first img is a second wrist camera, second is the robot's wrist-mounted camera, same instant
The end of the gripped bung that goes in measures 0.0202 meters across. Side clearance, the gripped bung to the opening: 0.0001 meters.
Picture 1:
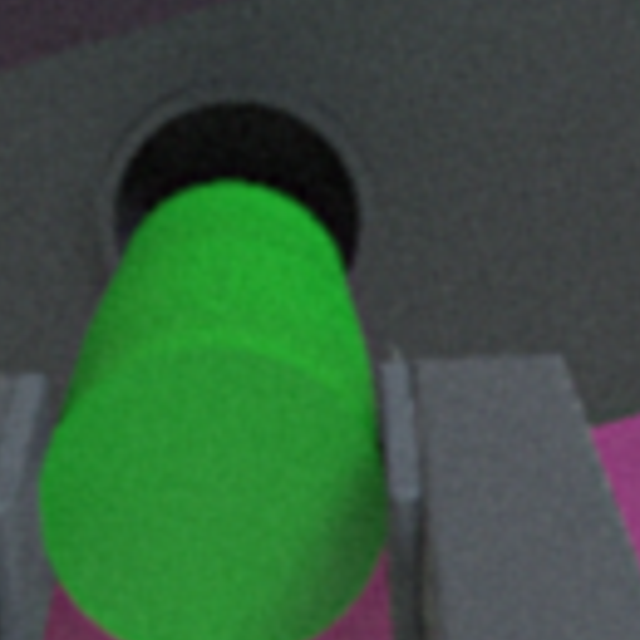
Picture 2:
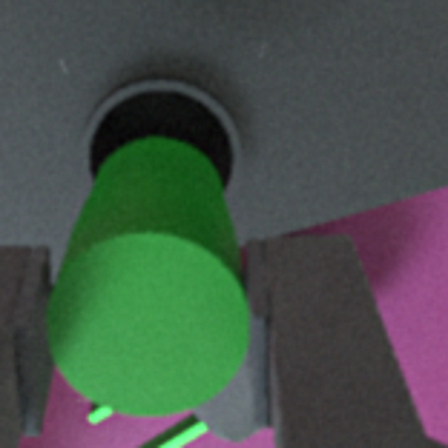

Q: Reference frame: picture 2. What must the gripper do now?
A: It's lined up and straight, so guide it straight in.
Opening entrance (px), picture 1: [237, 221]
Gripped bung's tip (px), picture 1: [231, 292]
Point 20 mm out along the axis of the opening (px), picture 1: [230, 306]
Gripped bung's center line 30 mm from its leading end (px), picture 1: [218, 450]
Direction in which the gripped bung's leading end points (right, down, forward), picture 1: [-0.01, -0.41, 0.91]
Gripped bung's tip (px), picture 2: [157, 200]
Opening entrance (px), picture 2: [161, 159]
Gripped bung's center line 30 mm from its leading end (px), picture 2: [150, 292]
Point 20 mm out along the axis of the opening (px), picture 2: [157, 208]
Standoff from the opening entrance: 17.1 mm
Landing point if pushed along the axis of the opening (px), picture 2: [161, 159]
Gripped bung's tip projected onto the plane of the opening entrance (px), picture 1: [237, 221]
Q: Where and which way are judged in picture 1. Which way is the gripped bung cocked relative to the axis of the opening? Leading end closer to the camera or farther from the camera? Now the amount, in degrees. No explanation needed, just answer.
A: 0°
